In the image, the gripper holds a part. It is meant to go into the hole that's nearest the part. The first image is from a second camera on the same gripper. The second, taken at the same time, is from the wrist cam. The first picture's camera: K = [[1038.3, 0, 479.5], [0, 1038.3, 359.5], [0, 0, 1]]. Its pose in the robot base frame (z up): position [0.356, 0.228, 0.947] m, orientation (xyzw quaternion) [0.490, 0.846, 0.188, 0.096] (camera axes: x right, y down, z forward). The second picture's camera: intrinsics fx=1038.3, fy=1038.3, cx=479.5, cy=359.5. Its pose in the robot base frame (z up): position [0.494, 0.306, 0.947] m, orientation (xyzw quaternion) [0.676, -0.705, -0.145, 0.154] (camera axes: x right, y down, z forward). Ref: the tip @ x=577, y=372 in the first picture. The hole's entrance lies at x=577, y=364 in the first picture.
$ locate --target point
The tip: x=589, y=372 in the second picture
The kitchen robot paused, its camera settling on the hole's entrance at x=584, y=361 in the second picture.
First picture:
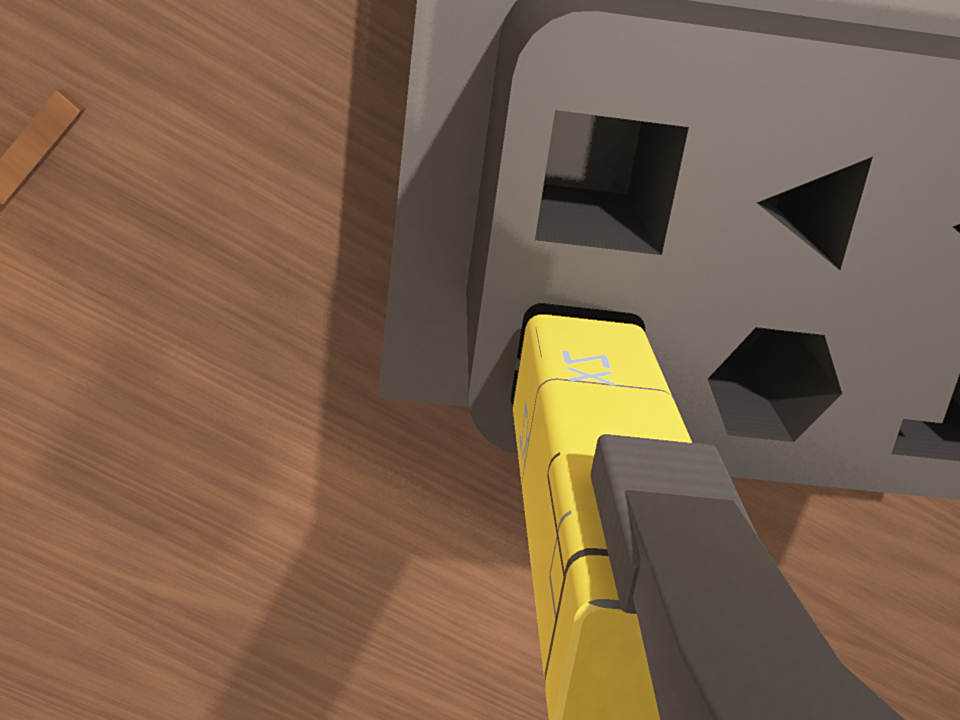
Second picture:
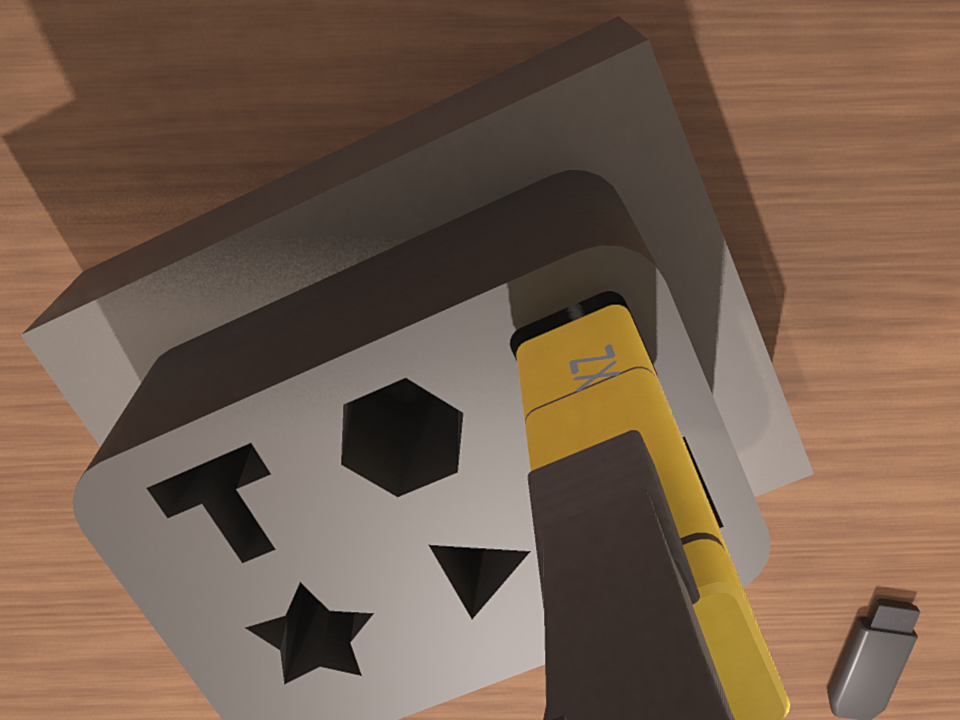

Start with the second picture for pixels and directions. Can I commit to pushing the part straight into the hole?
Yes. It's lined up and straight, so guide it straight in.
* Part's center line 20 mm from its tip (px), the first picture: x=591, y=425
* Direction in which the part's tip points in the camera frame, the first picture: [-0.02, -0.41, 0.91]
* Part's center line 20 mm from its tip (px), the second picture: x=603, y=424
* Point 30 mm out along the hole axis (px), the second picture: x=606, y=440
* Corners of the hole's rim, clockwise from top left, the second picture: x=503, y=334, x=618, y=285, x=663, y=387, x=552, y=433
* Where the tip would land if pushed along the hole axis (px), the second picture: x=586, y=362
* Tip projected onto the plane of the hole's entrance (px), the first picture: x=575, y=362
